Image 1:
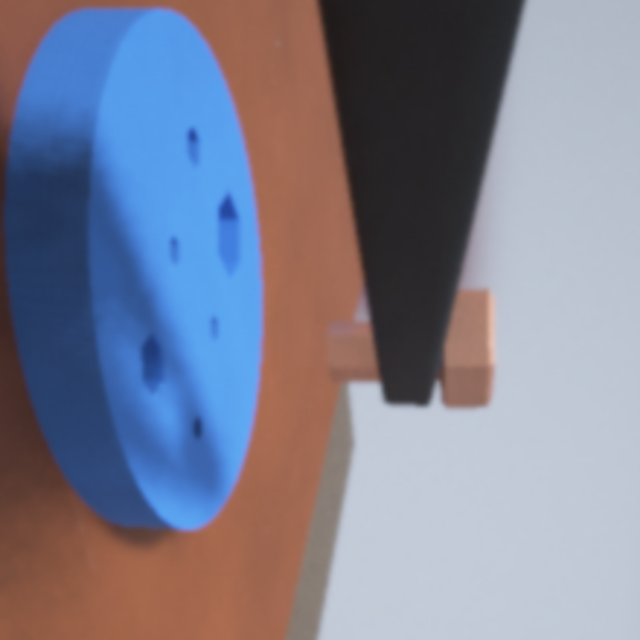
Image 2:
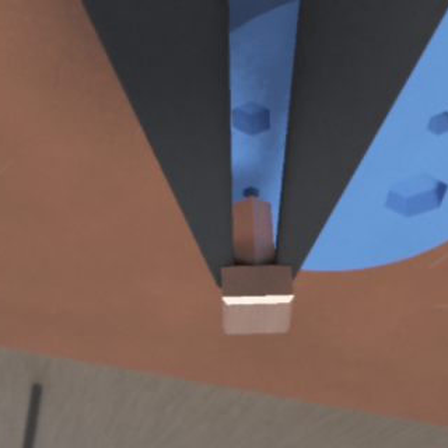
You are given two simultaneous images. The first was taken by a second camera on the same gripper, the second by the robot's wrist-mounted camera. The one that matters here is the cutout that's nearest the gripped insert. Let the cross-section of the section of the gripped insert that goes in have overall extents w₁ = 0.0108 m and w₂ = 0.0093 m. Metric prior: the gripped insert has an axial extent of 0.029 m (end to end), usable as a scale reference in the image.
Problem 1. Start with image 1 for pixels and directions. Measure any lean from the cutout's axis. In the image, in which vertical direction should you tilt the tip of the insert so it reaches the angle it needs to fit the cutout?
Up
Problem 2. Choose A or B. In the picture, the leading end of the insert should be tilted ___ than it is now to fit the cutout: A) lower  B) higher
B
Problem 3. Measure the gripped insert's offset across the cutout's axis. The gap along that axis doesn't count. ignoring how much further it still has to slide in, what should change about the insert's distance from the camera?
make it farther
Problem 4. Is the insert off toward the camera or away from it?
toward
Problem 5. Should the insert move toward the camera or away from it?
away
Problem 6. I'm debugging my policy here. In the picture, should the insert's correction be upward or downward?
Downward
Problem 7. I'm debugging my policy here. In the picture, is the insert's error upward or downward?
Upward
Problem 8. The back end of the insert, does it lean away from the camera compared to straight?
Yes
